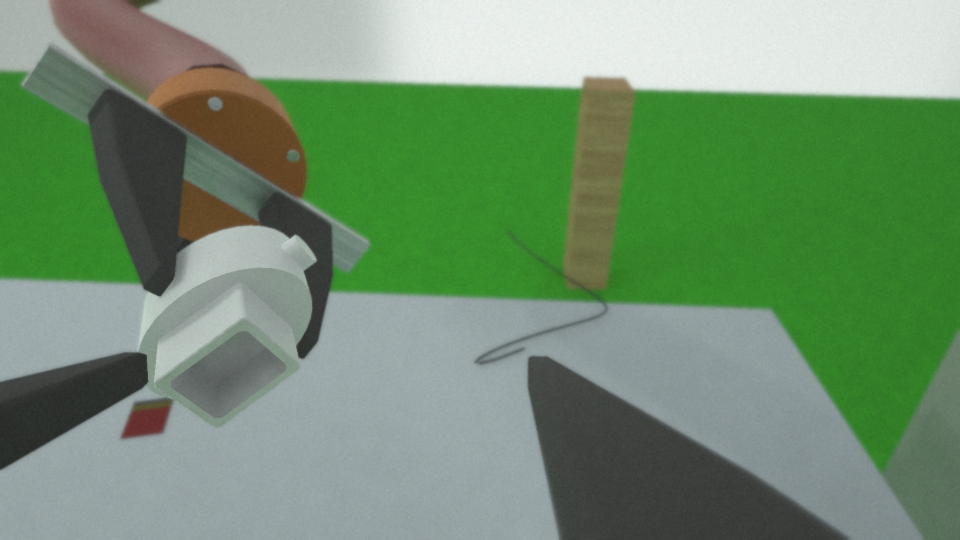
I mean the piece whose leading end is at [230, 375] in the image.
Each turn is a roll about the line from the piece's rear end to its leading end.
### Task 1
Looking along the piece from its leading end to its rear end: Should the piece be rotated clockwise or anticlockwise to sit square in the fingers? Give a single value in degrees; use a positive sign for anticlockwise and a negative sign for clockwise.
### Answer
16.6
